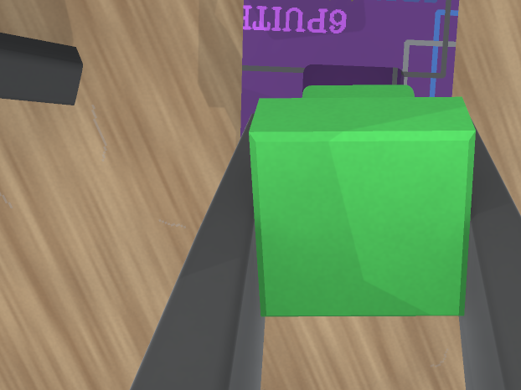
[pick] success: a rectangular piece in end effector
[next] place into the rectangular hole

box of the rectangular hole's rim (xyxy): [301, 63, 404, 119]
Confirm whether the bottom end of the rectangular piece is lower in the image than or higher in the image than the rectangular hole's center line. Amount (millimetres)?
lower, 0.8 mm
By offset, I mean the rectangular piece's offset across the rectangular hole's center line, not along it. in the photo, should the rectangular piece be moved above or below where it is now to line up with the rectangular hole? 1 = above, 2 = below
1
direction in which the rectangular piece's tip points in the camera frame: [0.01, -0.36, 0.93]
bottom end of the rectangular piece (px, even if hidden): [358, 109]
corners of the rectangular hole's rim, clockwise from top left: [303, 63], [404, 67], [401, 119], [301, 116]
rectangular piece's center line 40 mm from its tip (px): [361, 216]
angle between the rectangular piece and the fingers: 22.8 deg
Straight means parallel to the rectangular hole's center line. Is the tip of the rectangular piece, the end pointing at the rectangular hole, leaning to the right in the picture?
Yes
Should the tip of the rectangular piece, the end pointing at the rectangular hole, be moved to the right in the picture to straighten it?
No
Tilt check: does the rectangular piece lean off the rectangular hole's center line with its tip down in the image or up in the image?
up
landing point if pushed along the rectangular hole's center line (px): [352, 95]
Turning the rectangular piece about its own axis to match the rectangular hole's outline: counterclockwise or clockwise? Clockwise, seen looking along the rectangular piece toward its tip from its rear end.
clockwise
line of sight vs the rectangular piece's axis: 22.8 deg
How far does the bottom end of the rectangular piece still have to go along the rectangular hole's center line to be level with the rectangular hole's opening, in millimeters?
Can't tell exactly from nearly end-on: roughly 10 to 26 mm. A look from the side would help.
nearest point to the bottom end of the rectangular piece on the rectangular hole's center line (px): [358, 105]
